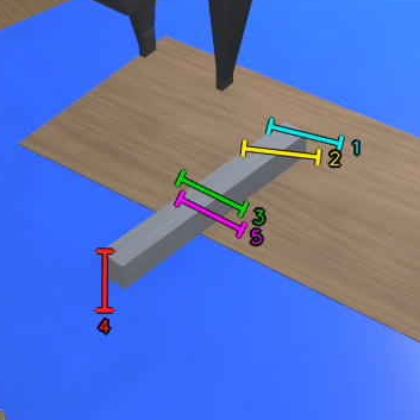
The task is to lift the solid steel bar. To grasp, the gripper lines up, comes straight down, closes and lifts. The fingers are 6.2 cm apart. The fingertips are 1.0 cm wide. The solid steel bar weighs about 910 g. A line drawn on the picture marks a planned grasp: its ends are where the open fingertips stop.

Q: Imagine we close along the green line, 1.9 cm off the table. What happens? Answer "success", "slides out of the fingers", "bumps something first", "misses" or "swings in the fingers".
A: success
